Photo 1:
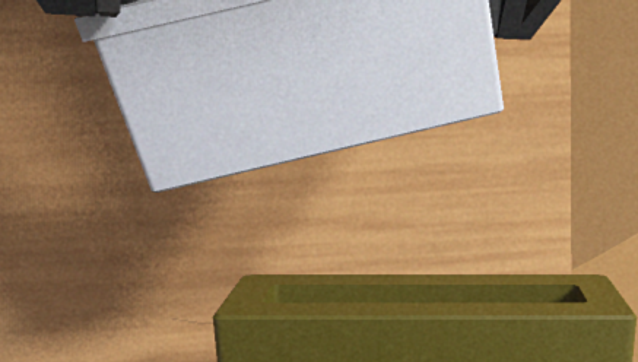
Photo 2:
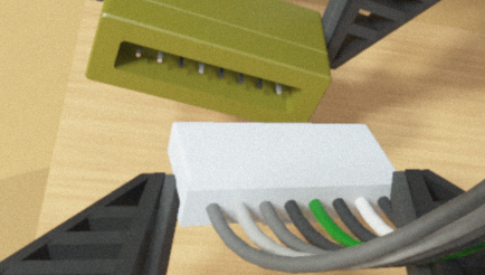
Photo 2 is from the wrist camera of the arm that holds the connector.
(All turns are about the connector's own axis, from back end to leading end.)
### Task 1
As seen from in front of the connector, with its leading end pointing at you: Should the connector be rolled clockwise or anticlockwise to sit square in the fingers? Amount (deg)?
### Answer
clockwise, 15 degrees
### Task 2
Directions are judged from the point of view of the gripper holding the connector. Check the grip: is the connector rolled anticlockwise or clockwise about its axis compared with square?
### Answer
clockwise
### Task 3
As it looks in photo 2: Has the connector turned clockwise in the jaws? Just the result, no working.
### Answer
yes
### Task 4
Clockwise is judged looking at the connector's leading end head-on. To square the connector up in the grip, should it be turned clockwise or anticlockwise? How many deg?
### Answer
clockwise, 15 degrees
